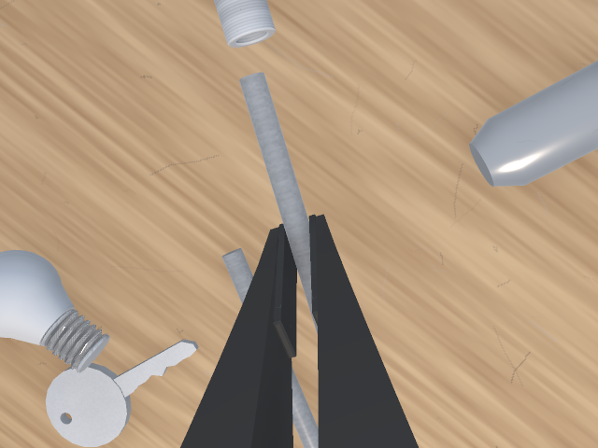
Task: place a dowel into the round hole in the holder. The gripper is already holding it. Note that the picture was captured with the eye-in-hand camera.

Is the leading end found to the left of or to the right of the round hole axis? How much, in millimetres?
Left, 2.8 mm
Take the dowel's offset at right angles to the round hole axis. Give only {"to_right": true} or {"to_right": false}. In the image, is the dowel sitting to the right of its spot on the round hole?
{"to_right": false}
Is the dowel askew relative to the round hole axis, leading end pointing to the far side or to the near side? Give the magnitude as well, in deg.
0 degrees
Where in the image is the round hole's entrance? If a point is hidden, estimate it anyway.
(252, 38)
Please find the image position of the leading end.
(251, 76)
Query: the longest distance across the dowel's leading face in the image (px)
26 px
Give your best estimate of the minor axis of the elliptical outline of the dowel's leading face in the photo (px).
5 px
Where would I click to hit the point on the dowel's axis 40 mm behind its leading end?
(299, 233)
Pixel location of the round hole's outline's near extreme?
(251, 34)
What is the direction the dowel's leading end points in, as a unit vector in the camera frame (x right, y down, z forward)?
[-0.29, -0.95, -0.10]
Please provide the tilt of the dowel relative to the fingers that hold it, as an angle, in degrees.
68 degrees
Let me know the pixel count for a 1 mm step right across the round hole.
4.1
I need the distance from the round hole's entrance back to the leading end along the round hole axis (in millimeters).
8.6 mm
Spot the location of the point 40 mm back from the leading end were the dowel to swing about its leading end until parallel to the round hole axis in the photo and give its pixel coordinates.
(299, 233)
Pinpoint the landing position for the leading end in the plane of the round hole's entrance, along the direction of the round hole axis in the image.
(241, 41)
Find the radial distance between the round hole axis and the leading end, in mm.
2.8 mm
